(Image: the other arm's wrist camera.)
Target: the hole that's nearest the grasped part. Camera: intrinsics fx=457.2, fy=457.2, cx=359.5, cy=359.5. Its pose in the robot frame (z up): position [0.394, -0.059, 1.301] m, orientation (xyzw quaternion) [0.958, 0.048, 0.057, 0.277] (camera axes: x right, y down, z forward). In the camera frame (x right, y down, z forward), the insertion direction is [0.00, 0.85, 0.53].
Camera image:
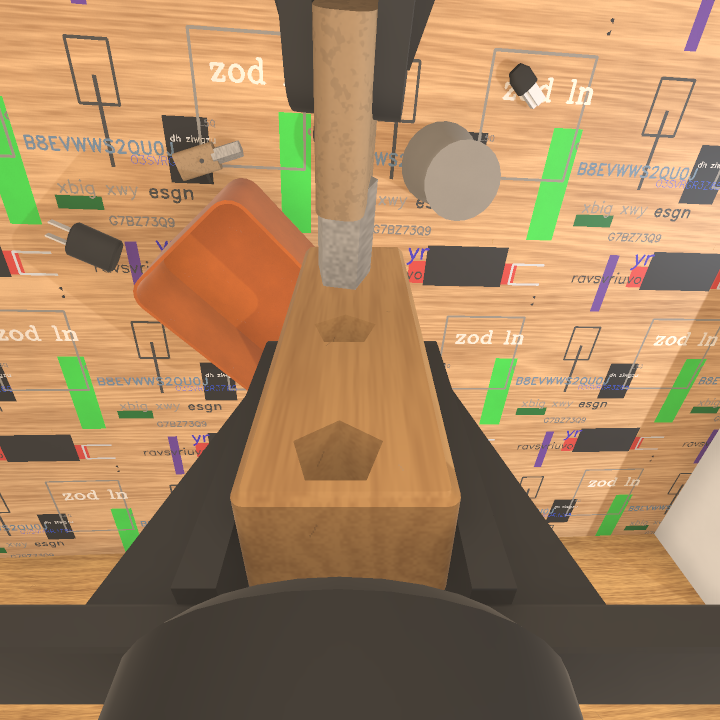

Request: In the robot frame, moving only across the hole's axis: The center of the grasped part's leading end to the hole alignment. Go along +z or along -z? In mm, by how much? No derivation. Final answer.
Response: 10 mm +z

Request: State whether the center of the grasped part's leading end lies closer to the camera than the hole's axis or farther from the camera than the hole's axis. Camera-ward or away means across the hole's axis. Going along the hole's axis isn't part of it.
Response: Farther

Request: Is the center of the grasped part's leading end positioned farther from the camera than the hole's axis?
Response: Yes

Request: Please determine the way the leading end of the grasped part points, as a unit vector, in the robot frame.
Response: [0.09, -0.96, -0.26]

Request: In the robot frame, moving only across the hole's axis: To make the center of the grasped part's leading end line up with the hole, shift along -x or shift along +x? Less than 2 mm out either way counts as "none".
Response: none

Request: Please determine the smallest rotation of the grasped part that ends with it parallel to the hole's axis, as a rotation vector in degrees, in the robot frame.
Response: [-16, -2, 2]

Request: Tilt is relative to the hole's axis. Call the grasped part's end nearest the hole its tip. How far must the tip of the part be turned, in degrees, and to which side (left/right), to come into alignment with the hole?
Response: 3 degrees, right

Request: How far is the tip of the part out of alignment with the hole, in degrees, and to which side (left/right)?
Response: 3 degrees, left

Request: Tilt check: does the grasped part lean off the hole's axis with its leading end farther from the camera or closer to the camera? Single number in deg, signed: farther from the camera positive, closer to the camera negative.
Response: 16

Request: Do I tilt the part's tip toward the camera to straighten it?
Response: Yes.

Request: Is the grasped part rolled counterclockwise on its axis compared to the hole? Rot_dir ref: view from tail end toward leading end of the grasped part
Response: No
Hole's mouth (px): (344, 328)
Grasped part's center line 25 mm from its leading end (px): (346, 173)
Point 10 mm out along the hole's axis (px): (344, 289)
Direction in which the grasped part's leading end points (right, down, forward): [-0.05, 0.68, 0.73]
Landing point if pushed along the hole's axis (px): (343, 310)
